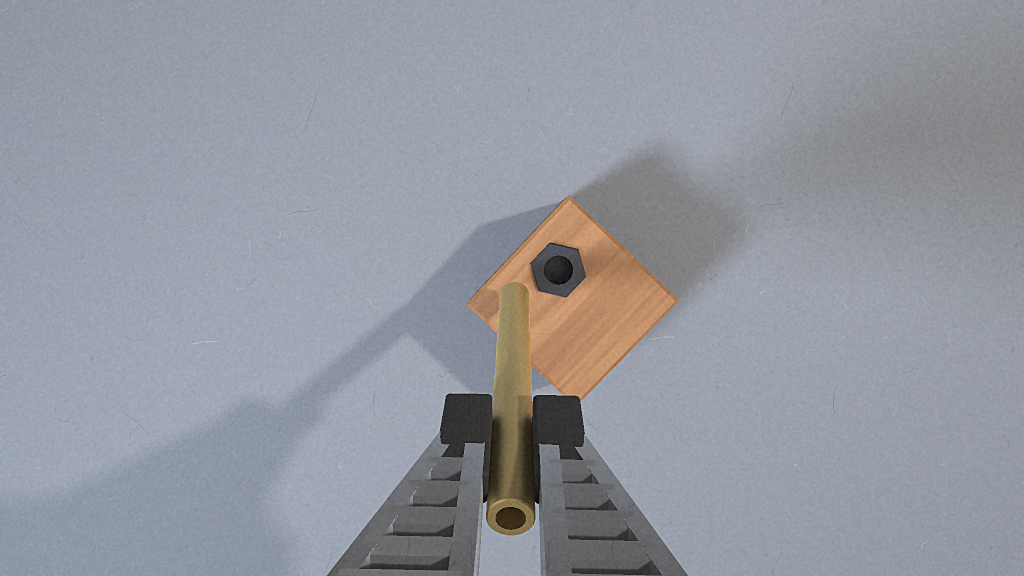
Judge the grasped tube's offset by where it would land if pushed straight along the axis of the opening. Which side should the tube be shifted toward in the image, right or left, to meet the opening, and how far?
Right, 12.7 mm
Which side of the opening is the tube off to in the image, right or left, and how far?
Left, 12.7 mm
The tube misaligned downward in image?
Yes
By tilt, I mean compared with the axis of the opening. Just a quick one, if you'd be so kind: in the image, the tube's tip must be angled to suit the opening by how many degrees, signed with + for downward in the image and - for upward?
+21°
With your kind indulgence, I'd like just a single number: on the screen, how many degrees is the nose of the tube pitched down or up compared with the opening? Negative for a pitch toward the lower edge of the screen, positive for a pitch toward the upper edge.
+21°
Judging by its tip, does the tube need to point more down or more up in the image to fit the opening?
down
